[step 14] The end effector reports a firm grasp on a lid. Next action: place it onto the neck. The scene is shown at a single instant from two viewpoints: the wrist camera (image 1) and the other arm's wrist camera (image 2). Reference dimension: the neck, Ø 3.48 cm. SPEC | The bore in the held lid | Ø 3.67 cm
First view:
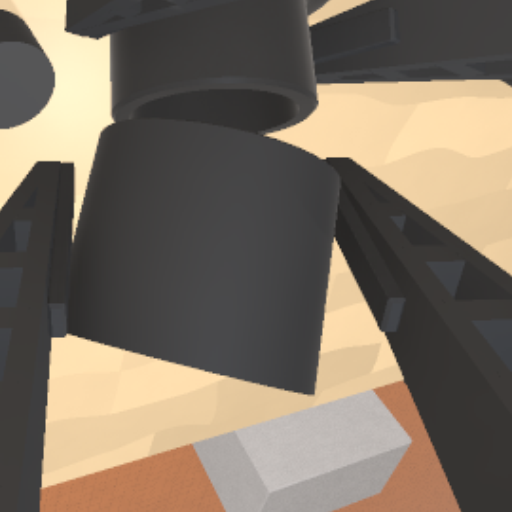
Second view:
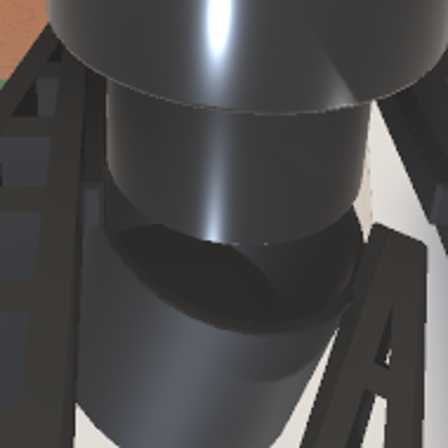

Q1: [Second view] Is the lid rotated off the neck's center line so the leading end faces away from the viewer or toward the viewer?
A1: toward
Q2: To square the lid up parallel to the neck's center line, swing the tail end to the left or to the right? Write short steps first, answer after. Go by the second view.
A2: Leading end at (229,202)
30 mm back along its center line: (179,333)
If it were straight, that would be at (220,360)
The difference has a component of 42.8 px to the left
At about 6.43 px/mm, that's 42.8 / 6.43 = 6.7 mm
Its tail end leans asin(6.7 / 30) = 13° that way, so its leading end points to the right
Answer: right
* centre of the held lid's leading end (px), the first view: (215,161)
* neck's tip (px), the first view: (212,116)
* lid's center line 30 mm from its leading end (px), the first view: (180,349)
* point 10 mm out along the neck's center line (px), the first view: (216,174)
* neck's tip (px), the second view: (231,157)
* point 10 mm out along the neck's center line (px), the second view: (228,215)
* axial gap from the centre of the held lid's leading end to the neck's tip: 7.8 mm
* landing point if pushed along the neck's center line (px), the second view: (231,157)
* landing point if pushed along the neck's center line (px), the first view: (212,116)
